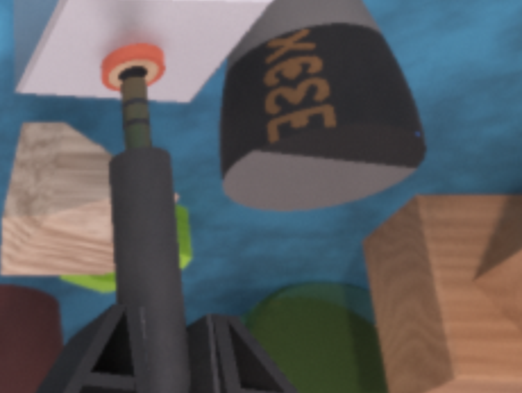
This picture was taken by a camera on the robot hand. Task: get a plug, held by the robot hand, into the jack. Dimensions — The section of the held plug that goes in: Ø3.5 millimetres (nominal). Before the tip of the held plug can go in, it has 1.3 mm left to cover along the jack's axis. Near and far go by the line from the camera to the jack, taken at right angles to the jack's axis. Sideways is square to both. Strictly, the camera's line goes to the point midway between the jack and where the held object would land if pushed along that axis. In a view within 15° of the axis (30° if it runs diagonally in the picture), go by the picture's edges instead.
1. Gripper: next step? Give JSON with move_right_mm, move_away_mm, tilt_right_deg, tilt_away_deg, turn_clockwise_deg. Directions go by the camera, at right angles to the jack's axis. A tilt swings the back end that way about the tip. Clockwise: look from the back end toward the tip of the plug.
{"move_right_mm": 0.0, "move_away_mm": 0.0, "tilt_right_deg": 0, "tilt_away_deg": 0, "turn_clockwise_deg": 0}
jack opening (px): (132, 74)
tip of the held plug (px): (133, 81)
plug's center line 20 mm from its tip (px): (141, 198)
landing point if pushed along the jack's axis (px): (132, 74)
